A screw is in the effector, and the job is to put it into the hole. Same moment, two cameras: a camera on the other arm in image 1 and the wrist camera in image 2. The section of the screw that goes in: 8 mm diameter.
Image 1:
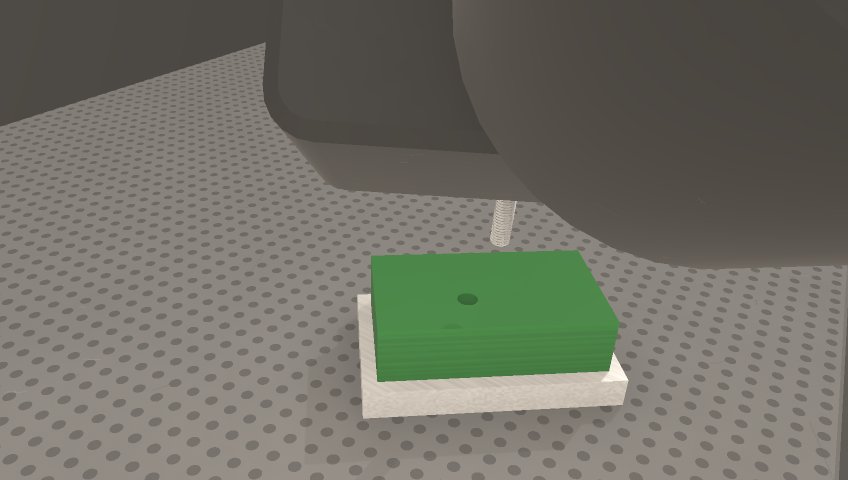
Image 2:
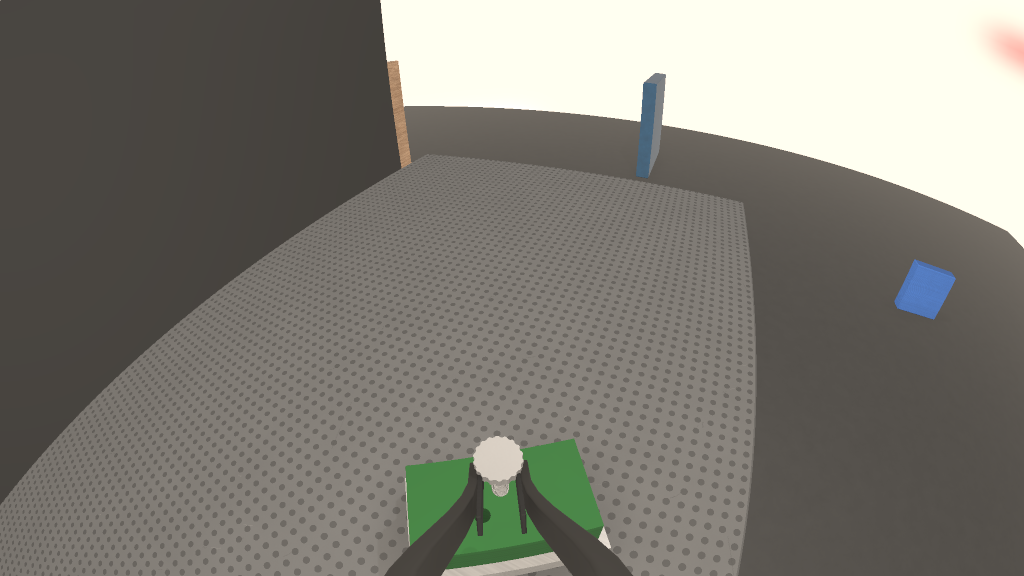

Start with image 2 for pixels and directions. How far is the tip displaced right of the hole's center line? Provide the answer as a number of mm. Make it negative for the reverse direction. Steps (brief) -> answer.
Tip at (500, 489), hole at (482, 515)
Gap along the axis ≈ 27.7 mm
Pushed straight in, it lands at (503, 511)
Its miss has a component of 21.7 px right
Scale that way ≈ 1.95 px/mm
Offset = 21.7 / 1.95 = 11.1 mm
=> 11.1
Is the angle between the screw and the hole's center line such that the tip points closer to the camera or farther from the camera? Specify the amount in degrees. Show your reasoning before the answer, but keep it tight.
If it were straight, the screw would be seen about 26° from end-on
It's seen about 18° from end-on
Its rear end leans 26 - 18 = 8° closer to the camera, so its tip points farther from the camera
=> 8° farther
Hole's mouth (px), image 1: (467, 299)
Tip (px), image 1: (499, 240)
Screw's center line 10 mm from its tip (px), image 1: (502, 220)
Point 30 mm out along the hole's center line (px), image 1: (472, 236)
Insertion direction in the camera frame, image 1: [-0.04, 0.86, 0.50]
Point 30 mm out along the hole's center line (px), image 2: (476, 491)
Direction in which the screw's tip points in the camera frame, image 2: [0.00, 0.71, 0.70]
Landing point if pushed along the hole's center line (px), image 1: (493, 297)
